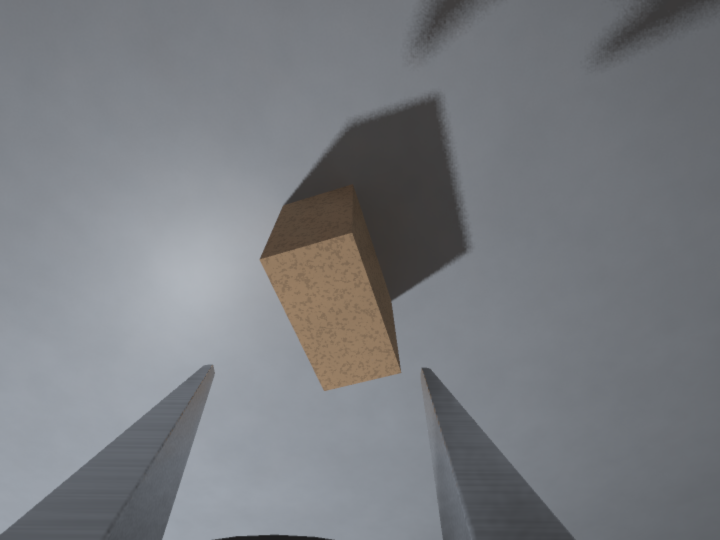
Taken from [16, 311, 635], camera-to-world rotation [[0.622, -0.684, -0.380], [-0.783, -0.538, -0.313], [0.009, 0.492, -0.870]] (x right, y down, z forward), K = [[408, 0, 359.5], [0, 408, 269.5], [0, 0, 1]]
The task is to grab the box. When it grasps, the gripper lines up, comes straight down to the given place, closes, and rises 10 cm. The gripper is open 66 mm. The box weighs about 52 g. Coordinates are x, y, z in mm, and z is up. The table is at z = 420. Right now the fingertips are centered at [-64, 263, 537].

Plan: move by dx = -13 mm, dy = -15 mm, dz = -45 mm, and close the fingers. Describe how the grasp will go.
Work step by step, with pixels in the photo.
Open fingertips: [261, 329] and [411, 332]
Their height above the table: 72 mm
Way in: clear.
Between the pads: nothing. They close 8 mm short of it.
Answer: The fingers miss it, and close on air.

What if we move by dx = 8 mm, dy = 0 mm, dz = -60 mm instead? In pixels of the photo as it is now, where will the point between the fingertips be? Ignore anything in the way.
[339, 263]

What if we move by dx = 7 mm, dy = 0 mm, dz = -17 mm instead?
[334, 324]

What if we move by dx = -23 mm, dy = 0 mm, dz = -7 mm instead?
[282, 392]

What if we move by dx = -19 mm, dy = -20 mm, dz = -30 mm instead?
[336, 368]
